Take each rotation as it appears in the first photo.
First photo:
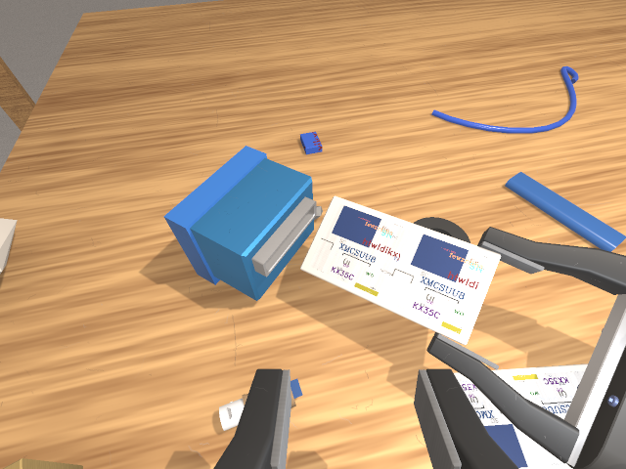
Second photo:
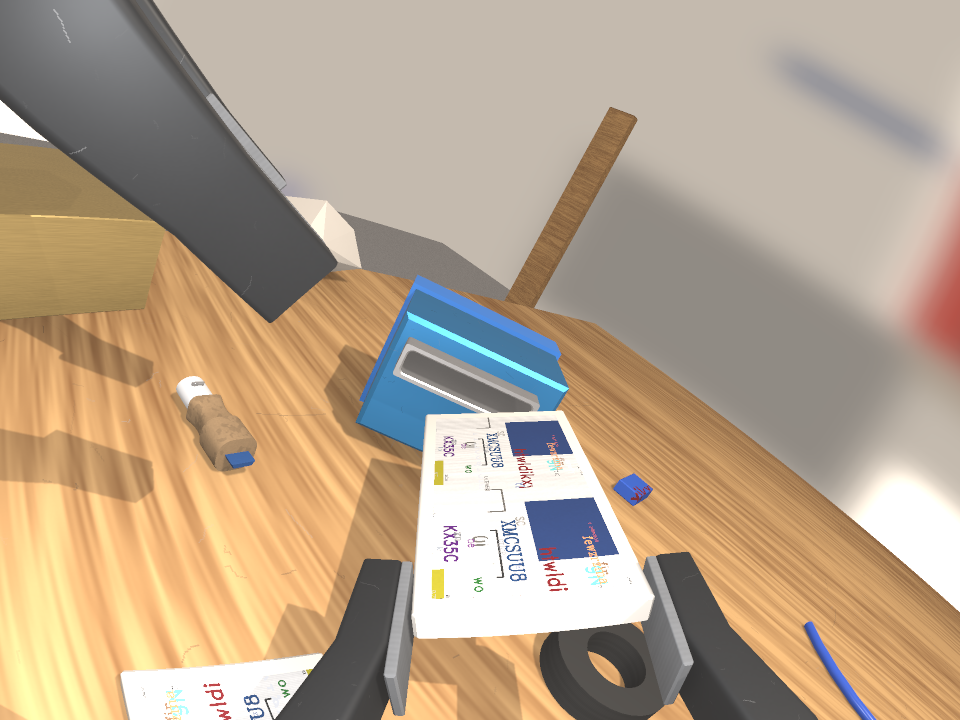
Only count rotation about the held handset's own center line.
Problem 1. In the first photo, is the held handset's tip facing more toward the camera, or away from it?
Away

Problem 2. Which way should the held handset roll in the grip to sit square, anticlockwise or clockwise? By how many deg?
Clockwise, 0.1°

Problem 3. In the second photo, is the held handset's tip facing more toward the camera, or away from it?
Away
